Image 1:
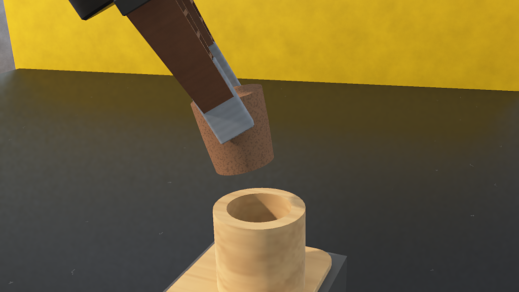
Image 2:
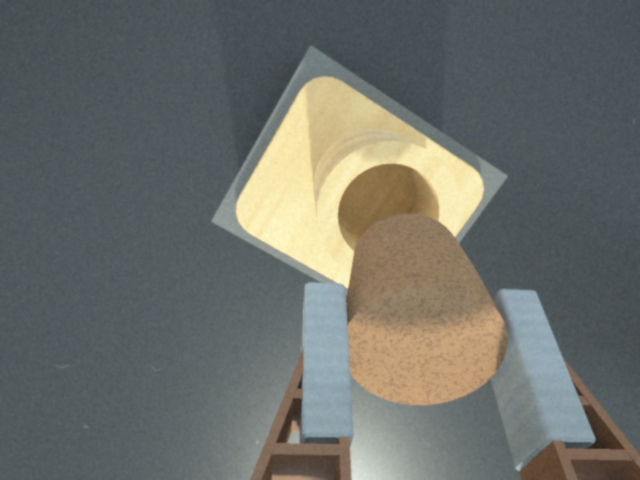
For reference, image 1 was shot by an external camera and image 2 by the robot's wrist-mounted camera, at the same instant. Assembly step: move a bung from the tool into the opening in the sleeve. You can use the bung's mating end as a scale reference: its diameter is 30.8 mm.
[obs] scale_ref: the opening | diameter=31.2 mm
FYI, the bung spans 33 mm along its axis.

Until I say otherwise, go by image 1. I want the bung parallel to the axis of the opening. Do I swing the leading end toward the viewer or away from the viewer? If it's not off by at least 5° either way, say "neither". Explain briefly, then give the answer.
Leading end at (244, 163)
10 mm back along its center line: (239, 142)
If it were straight, that would be at (244, 142)
The difference has a component of 0.4 px away from the viewer
At about 0.73 px/mm, that's 0.4 / 0.73 = 0.5 mm
Its tail end leans asin(0.5 / 10) = 3° that way, so its leading end points toward the viewer
So: neither
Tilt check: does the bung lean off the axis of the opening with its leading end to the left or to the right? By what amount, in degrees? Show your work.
Leading end at (244, 163)
10 mm back along its center line: (239, 142)
If it were straight, that would be at (244, 142)
The difference has a component of 4.8 px to the left
At about 2.21 px/mm, that's 4.8 / 2.21 = 2.2 mm
Its tail end leans asin(2.2 / 10) = 13° that way, so its leading end points to the right
So: right, 13°
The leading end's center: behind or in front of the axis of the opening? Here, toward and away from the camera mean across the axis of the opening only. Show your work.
Image 1: leading end at (244, 163), opening at (259, 207)
Image 2: leading end at (405, 260), opening at (388, 214)
Let g be the gap along the axis, d the offset away from image 1's camera, and s the offset to the right in image 1
s ≈ -6.0 mm
In image 1 it looks 20.2 mm out along the axis: 0.9 g + 0.44 d + 0.01 s = 20.2
In image 2 it looks 12.3 mm out along the axis: 0.31 g - 0.62 d - 0.72 s = 12.3
Solving: g = 23.1 mm, d = -1.3 mm
So: in front
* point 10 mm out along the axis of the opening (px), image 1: (258, 187)
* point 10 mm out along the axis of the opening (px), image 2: (394, 223)
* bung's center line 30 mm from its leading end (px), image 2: (421, 339)
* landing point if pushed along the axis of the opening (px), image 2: (389, 233)
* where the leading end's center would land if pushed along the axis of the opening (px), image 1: (246, 208)
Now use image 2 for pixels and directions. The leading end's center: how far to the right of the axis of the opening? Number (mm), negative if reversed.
0.6
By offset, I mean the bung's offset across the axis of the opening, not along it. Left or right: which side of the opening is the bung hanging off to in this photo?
right
